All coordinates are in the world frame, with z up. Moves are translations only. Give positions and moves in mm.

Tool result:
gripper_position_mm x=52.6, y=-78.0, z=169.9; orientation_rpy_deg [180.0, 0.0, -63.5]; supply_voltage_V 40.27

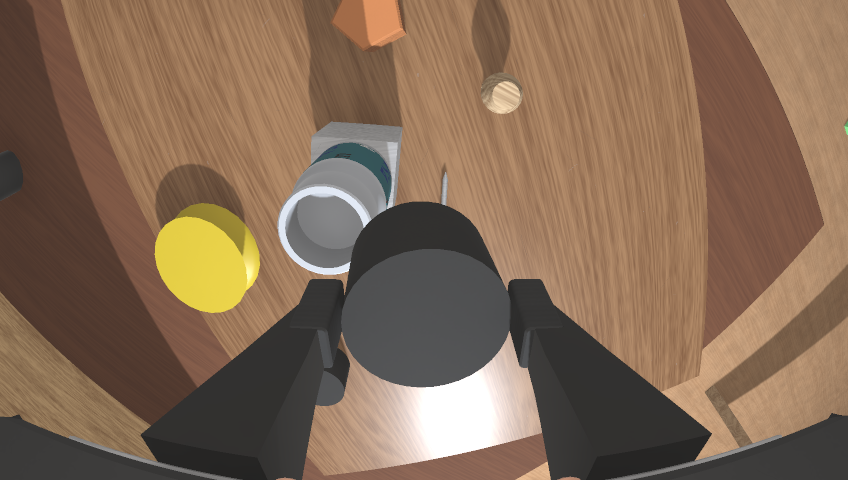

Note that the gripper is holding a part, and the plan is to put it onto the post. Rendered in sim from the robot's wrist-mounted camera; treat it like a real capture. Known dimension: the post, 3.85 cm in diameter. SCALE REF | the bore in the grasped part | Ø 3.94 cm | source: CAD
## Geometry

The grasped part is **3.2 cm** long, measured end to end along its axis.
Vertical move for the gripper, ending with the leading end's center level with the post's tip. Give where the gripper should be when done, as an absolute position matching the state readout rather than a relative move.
x=52.6, y=-78.0, z=139.8
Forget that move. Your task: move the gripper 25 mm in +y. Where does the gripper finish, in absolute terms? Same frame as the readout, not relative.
x=52.6, y=-53.0, z=169.9
